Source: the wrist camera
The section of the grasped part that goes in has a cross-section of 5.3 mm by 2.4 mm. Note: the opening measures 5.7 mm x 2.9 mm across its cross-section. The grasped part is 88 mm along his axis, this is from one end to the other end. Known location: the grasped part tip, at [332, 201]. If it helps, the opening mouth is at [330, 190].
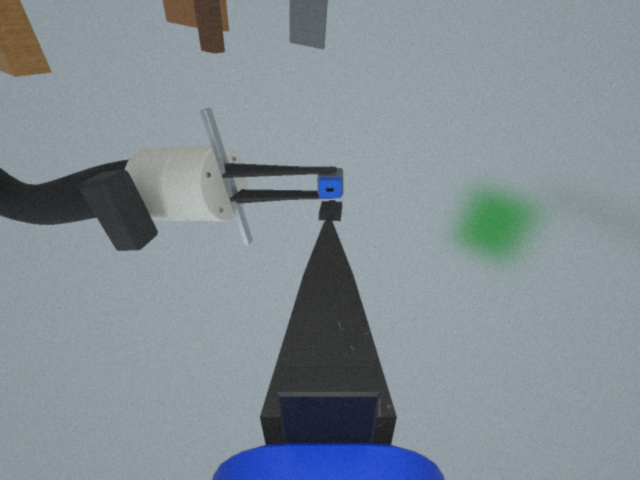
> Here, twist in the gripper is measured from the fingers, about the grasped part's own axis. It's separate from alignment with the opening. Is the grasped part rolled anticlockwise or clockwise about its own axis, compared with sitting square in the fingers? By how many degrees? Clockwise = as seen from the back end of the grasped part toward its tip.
Unclear from this view: probably between 33° clockwise and 6° anticlockwise. I'd look again from closer, or from another side.
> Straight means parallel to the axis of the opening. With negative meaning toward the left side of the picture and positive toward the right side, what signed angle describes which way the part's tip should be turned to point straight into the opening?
-3°
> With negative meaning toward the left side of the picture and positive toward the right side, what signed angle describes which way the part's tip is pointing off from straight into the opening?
+3°
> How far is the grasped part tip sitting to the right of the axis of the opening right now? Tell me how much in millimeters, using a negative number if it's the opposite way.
2.8
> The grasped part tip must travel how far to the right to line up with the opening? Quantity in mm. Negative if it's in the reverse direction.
-2.8
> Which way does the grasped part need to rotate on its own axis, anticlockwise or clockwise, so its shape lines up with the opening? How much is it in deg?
Can't tell exactly from this view: probably between 25° clockwise and 13° anticlockwise. I'd look again from closer, or from another side.
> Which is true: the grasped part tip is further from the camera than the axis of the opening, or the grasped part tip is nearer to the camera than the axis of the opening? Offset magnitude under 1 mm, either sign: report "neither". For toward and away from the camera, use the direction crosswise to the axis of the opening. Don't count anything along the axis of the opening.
further
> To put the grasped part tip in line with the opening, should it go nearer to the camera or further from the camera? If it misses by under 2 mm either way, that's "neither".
nearer
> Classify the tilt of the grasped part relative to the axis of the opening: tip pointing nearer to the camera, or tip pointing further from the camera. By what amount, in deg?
further, 2°
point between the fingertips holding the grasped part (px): [328, 237]
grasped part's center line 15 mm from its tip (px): [331, 210]
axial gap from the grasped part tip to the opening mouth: 11.8 mm
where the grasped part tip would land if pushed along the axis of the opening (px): [333, 194]
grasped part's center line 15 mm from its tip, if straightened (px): [332, 211]
